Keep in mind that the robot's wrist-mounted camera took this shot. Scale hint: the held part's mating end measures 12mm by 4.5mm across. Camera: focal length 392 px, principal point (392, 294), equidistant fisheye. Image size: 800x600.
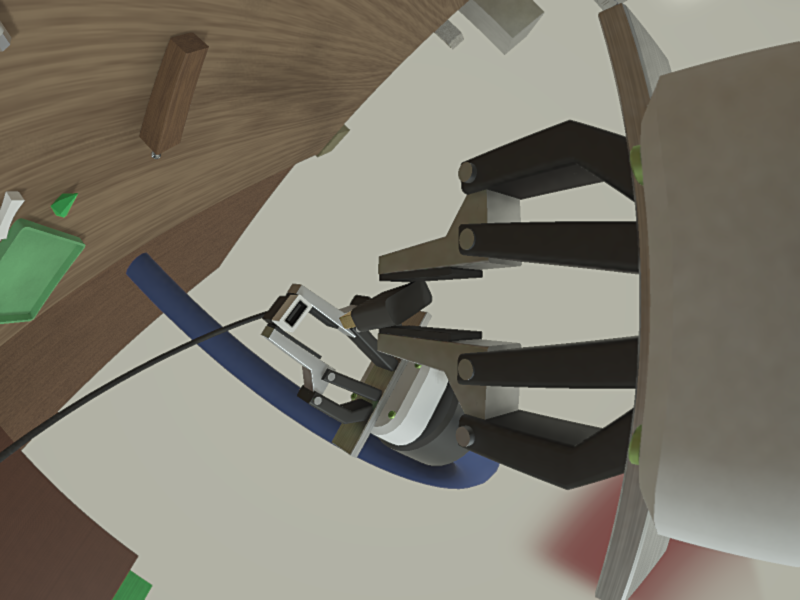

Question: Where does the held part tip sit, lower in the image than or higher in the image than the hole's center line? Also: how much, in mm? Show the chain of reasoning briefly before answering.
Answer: Leading end at (354, 316), hole at (296, 313)
Gap along the axis ≈ 53.4 mm
Pushed straight in, it lands at (302, 312)
Its miss has a component of 1.4 px up in the image
Scale that way ≈ 2.12 px/mm
Offset = 1.4 / 2.12 = 0.7 mm
Answer: Higher, 0.7 mm
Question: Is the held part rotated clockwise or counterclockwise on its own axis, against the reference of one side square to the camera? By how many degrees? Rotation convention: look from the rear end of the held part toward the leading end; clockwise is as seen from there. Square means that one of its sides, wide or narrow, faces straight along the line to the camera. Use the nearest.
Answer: Counterclockwise, 13°
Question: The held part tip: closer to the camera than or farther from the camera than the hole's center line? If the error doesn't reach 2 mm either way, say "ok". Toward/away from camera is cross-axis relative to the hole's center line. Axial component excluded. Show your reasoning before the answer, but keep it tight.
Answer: Leading end at (354, 316), hole at (296, 313)
Gap along the axis ≈ 53.4 mm
Pushed straight in, it lands at (302, 312)
Its miss has a component of 5.8 px farther from the camera
Scale that way ≈ 1.98 px/mm
Offset = 5.8 / 1.98 = 2.9 mm
Answer: Farther
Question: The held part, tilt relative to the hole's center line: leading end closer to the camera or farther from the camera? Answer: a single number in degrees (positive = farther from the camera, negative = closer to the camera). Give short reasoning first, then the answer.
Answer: If it were straight, the held part would be seen about 28° from end-on
It's seen about 32° from end-on
Its rear end leans 32 - 28 = 4° farther from the camera, so its leading end points closer to the camera
Answer: -4
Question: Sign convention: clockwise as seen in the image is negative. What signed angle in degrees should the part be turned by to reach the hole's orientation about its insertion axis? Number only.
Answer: 26
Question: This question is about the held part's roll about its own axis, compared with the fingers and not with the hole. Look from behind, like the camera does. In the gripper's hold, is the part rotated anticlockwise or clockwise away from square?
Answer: It's rotated anticlockwise by 25 degrees.
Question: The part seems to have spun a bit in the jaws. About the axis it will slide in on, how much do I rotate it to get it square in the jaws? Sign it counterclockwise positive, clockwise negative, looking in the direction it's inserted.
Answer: -25°
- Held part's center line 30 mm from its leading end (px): (407, 301)
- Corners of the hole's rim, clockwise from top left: (300, 299), (307, 306), (292, 327), (284, 320)
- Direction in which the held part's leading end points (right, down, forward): [-0.60, 0.18, 0.78]
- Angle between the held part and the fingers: 11°
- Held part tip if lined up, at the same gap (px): (346, 317)
